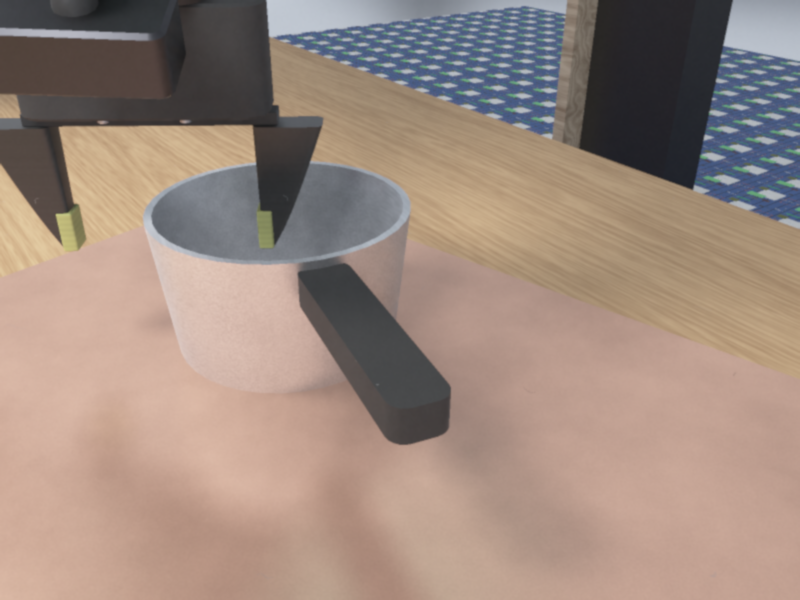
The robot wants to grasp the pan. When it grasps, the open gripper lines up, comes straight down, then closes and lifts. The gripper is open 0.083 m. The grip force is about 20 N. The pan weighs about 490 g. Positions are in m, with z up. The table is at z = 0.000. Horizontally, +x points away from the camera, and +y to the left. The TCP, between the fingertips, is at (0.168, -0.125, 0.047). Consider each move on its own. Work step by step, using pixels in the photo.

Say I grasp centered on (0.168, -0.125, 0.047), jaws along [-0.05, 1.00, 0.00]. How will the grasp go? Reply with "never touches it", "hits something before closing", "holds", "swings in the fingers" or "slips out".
Open fingertips: (83, 245) and (260, 242)
Their height above the table: 0.047 m
Way in: clear.
The fingers overlap it by 0.021 m from their tips.
Width at the pads: 0.005 m
Once gripped, the pads press on it about 5° from head-on.
Weight: about 490 g
Center of mass: (288, 287), 0.060 m horizontally from the middle of where it's gripped
The pads can hold that.
Answer: holds

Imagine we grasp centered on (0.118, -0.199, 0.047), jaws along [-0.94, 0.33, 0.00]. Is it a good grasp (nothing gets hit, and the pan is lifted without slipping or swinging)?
Open fingertips: (273, 348) and (356, 255)
Their height above the table: 0.047 m
Way in: clear.
The fingers overlap it by 0.020 m from their tips.
Width at the pads: 0.016 m
Once gripped, the pads press on it about 30° from head-on.
Weight: about 490 g
Center of mass: (288, 287), 0.053 m horizontally from the middle of where it's gripped
That's more twist than the pads can resist.
Answer: No.

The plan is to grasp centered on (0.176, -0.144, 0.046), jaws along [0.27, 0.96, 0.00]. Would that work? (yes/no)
Open fingertips: (138, 229) and (294, 250)
Their height above the table: 0.046 m
Way in: clear.
The fingers overlap it by 0.022 m from their tips.
Width at the pads: 0.005 m
Once gripped, the pads press on it about 5° from head-on.
Weight: about 490 g
Center of mass: (288, 287), 0.061 m horizontally from the middle of where it's gripped
The pads can hold that.
Answer: yes

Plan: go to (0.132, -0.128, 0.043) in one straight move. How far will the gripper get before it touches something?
Path of the gripper's tip: (172, 244) to (159, 289)
Height above the table: 0.047 m to 0.043 m
Nothing is in the way.
Answer: All the way
